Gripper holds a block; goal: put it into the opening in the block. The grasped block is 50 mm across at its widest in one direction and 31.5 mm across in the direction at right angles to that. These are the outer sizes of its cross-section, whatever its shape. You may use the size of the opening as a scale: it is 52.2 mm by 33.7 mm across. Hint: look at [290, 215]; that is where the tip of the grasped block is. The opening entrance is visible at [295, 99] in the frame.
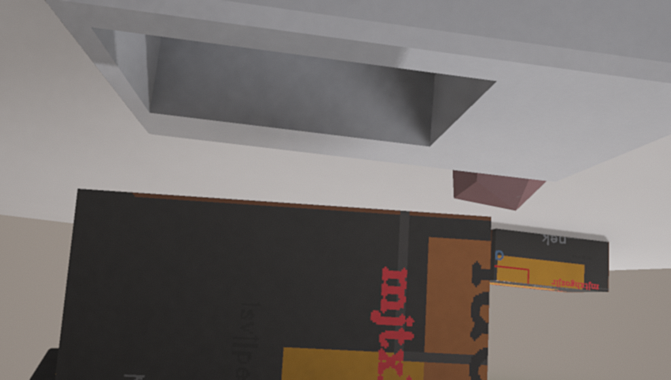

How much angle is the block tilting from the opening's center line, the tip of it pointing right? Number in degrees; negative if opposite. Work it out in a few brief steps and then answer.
Tip at [290, 215]
20 mm back along its center line: [280, 353]
If it were straight, that would be at [275, 353]
The difference has a component of 5.5 px right
At about 7.01 px/mm, that's 5.5 / 7.01 = 0.8 mm
Its tail end leans asin(0.8 / 20) = 2° that way, so its tip points left
So: -2
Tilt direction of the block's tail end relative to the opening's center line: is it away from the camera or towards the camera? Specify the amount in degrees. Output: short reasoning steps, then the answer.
Tip at [290, 215]
20 mm back along its center line: [280, 353]
If it were straight, that would be at [275, 353]
The difference has a component of 0.6 px away from the camera
At about 0.68 px/mm, that's 0.6 / 0.68 = 0.9 mm
Its tail end leans asin(0.9 / 20) = 3° that way, so its tip points towards the camera
So: 3° away
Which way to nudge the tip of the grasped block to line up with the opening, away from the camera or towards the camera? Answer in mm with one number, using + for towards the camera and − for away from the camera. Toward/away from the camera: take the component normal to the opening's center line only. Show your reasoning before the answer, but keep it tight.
Tip at [290, 215], opening at [295, 99]
Gap along the axis ≈ 18.6 mm
Pushed straight in, it lands at [303, 96]
Its miss has a component of 3.8 px towards the camera
Scale that way ≈ 2.21 px/mm
Offset = 3.8 / 2.21 = 1.7 mm
So: -1.7
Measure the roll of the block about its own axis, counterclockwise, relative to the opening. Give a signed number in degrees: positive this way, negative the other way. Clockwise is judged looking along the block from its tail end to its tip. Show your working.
Across its tip, its midline runs from [117, 203] to [455, 226]
Matched to the opening, that would run from [116, 203] to [454, 226]
So it's rolled about 1° counterclockwise
So: 1
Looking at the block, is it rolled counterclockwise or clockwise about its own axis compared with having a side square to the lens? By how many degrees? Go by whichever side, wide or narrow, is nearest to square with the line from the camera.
0°
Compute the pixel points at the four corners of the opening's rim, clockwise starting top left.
[90, 27], [497, 81], [429, 146], [149, 112]
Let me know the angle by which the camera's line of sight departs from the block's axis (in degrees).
84
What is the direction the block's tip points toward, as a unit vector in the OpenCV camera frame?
[0.06, -0.99, 0.13]
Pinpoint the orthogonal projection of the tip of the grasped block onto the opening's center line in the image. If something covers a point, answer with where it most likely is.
[282, 216]
